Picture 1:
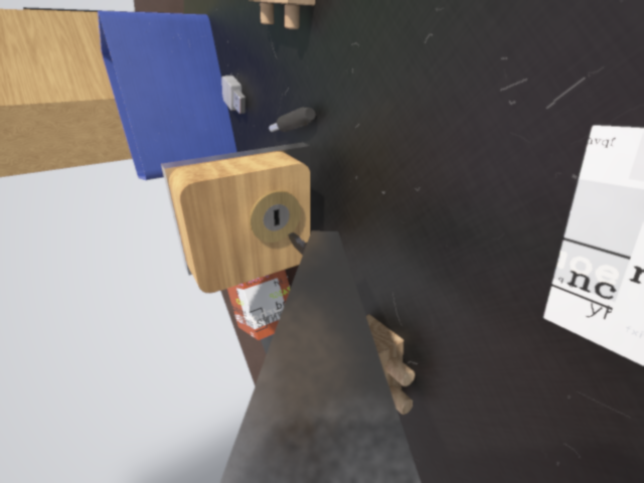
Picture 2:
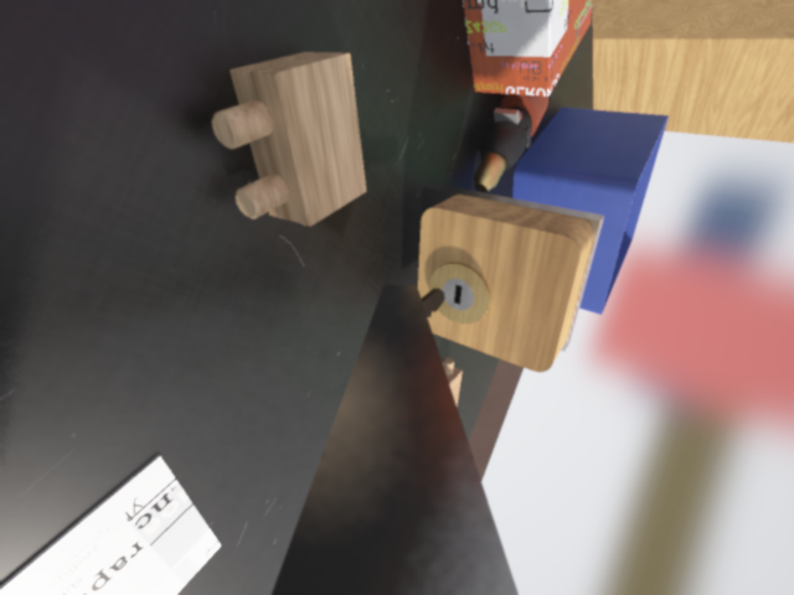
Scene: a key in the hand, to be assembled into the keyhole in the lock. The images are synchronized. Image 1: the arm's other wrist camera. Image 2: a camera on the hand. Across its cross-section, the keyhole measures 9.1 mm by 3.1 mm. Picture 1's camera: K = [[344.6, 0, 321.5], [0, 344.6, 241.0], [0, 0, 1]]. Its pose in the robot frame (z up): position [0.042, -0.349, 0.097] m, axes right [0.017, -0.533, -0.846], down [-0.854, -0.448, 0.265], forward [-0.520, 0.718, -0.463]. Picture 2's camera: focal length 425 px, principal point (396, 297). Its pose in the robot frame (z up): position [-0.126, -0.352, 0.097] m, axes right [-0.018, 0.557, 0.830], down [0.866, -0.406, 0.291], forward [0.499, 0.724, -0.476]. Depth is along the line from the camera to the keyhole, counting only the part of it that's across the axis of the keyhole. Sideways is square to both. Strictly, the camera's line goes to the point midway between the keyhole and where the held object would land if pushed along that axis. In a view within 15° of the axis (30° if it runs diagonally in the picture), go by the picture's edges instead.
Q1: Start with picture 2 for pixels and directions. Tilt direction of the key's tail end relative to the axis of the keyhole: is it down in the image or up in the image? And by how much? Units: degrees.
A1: 0.0 degrees
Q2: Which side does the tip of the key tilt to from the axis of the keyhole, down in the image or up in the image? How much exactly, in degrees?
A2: 0.0 degrees
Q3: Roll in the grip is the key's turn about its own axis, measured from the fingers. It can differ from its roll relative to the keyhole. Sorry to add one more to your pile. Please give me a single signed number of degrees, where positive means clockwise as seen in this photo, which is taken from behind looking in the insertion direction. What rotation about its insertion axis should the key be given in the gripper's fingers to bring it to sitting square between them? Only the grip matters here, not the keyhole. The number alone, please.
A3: 13.3
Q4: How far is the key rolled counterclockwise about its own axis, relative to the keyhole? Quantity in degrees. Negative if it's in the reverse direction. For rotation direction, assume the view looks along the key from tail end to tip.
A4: 13.3
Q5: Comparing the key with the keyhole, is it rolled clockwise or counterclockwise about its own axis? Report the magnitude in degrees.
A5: Counterclockwise, 13.3 degrees
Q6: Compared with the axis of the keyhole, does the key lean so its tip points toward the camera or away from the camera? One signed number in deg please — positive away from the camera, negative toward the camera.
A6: 1.2
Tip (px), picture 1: (290, 235)
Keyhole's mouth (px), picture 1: (276, 217)
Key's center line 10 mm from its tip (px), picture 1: (300, 245)
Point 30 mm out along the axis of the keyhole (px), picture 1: (306, 244)
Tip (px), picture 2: (441, 295)
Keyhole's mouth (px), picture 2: (458, 294)
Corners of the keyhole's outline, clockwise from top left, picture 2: (455, 284), (462, 286), (460, 305), (453, 302)
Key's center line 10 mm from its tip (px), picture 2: (429, 305)
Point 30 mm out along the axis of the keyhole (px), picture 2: (421, 327)
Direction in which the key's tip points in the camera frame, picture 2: [0.55, -0.40, 0.74]
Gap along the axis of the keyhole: 11.9 mm
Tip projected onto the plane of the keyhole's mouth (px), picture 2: (455, 283)
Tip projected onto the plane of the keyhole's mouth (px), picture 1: (279, 225)
